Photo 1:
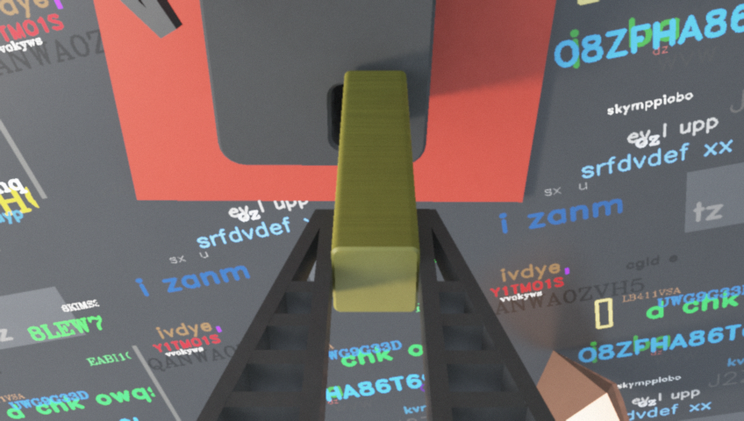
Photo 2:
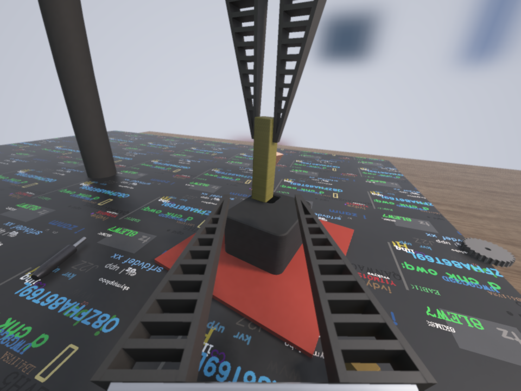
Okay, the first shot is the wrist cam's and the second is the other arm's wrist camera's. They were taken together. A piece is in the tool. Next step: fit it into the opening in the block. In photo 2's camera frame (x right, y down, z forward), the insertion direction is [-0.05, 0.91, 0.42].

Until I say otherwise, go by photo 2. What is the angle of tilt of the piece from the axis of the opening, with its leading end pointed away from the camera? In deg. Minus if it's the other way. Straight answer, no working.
+1.1
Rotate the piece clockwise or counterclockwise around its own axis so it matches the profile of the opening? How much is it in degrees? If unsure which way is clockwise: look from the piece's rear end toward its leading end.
Clockwise, 1.0 deg
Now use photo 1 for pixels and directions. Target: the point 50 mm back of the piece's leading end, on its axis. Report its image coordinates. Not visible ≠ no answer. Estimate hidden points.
[375, 187]
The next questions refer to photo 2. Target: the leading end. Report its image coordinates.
[262, 197]
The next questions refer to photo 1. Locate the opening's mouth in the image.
[366, 118]
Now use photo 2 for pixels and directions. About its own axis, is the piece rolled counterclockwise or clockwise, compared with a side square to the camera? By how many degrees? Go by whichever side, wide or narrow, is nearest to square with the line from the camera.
Hard to tell from this view: probably between 52.0 deg clockwise and 23.0 deg clockwise. I'd look again from closer, or from another side.
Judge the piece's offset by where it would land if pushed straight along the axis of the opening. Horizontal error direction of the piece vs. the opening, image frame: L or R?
L
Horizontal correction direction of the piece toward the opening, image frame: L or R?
R
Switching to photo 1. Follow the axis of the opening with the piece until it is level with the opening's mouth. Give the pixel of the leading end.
[375, 94]
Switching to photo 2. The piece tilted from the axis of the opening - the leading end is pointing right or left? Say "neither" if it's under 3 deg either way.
neither
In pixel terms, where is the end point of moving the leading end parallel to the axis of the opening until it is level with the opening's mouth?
[262, 199]
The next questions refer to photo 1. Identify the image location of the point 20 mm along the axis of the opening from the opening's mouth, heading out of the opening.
[367, 151]
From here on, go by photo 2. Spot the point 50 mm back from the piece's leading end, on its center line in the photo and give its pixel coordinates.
[264, 154]
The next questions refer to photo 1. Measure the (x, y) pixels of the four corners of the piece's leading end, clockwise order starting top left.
[346, 71], [404, 71], [403, 122], [347, 122]
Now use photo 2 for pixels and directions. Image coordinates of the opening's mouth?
[267, 197]
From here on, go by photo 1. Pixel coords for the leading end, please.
[375, 97]
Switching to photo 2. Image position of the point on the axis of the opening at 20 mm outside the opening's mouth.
[268, 181]
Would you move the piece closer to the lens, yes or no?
No
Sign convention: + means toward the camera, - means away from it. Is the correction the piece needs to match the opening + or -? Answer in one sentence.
The correction is -.
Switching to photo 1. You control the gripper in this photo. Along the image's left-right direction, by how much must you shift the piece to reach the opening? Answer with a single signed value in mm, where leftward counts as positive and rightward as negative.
+2.8 mm
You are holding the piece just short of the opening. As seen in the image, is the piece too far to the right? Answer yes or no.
Yes
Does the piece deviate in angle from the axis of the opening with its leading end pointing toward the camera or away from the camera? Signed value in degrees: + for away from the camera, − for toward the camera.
+0.9
